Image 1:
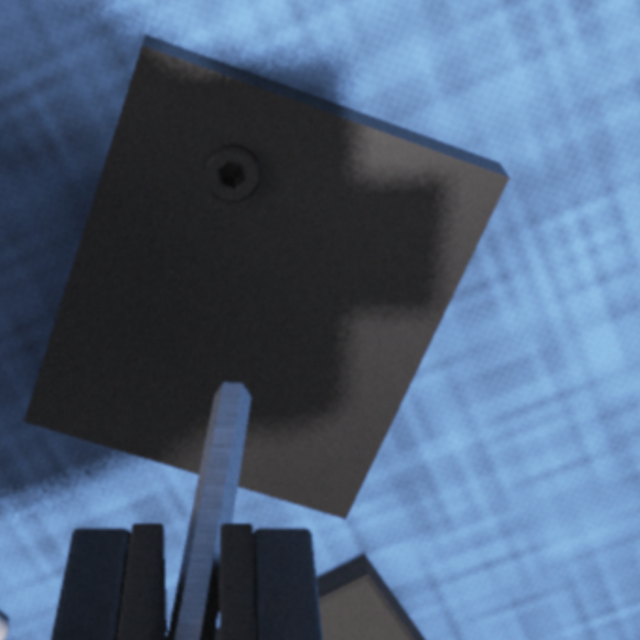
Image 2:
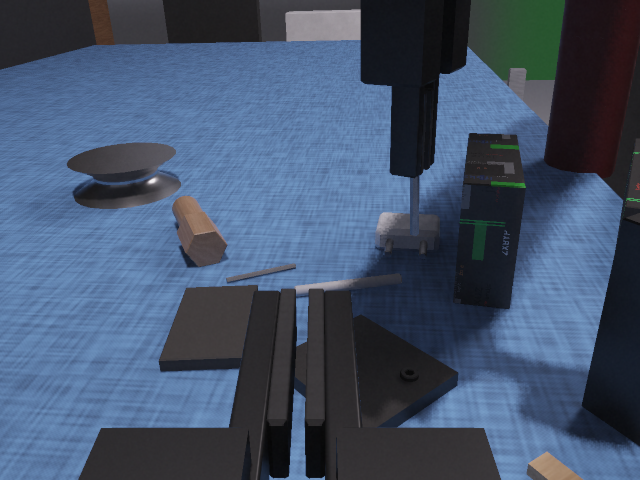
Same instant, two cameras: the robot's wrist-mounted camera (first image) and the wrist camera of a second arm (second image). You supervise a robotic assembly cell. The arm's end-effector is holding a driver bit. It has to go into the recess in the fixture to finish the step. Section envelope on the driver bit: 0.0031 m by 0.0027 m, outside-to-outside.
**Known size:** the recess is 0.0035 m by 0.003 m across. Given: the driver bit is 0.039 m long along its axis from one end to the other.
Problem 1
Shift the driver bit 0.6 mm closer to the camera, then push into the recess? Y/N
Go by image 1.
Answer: No. Tilt the driver bit's tail end 5° right and 4° closer to the camera, pivoting on its tip. Twist it 20° clockwise, as seen from its tail end. Then make that move, and guide it straight in.

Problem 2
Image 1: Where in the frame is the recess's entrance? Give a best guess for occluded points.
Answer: [232, 176]

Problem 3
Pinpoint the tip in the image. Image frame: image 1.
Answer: [233, 395]

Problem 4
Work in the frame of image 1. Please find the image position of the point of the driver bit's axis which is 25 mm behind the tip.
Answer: [198, 592]

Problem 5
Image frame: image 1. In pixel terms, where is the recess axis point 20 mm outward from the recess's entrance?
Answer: [232, 231]

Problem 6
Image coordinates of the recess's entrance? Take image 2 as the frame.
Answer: [409, 372]

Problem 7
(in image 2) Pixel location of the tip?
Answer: [414, 234]

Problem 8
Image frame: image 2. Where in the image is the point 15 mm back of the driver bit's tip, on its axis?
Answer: [414, 191]

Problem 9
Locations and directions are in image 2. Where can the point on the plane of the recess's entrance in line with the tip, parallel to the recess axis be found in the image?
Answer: [408, 371]

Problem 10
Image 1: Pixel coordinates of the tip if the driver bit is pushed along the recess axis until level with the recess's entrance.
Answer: [232, 181]

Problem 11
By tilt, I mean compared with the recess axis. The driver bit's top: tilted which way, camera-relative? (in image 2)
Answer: Away from the camera.

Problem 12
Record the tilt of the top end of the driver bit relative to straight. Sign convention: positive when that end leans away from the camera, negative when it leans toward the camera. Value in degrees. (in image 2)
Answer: 7°
